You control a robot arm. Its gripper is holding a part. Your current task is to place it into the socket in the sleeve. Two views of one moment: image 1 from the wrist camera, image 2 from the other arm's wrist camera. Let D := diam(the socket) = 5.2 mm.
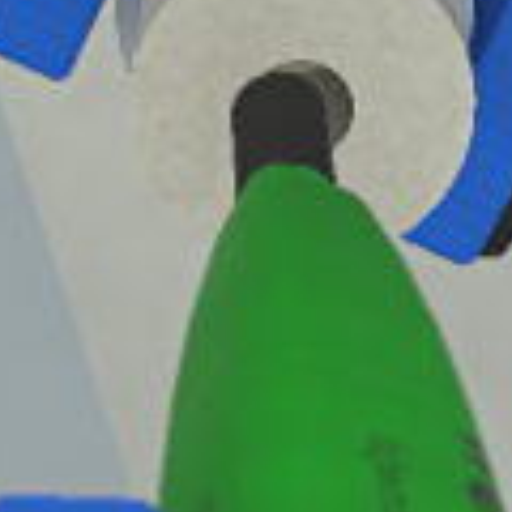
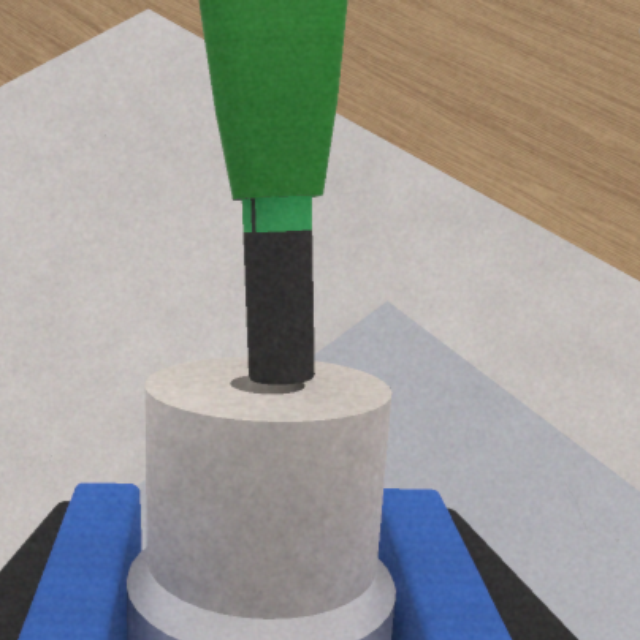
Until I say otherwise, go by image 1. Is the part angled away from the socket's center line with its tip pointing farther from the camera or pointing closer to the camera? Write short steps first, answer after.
If it were straight, the part would be seen about 22° from end-on
It's seen about 26° from end-on
Its tail end leans 26 - 22 = 4° farther from the camera, so its tip points closer to the camera
Final answer: Closer

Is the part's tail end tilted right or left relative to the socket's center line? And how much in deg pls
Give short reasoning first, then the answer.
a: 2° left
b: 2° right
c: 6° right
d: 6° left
Tip at x=277, y=112
30 mm back along its center line: x=318, y=482
If it were straight, that would be at x=288, y=429
The difference has a component of 27.0 px right
At about 28.47 px/mm, that's 27.0 / 28.47 = 0.9 mm
Its tail end leans asin(0.9 / 30) = 2° that way, so its tip points left
Final answer: b
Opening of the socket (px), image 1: x=300, y=110
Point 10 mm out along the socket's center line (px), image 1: x=306, y=193
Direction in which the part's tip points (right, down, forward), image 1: [-0.03, -0.48, 0.87]
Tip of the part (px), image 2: x=281, y=377
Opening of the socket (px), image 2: x=267, y=384
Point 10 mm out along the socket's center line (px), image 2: x=272, y=237
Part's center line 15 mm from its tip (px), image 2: x=275, y=154
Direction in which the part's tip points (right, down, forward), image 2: [0.04, 0.97, 0.23]
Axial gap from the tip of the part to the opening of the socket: 0.3 mm
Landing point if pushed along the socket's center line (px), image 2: x=281, y=382
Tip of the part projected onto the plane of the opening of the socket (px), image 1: x=277, y=110

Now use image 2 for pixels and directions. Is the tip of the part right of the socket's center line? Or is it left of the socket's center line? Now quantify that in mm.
1.0 mm right
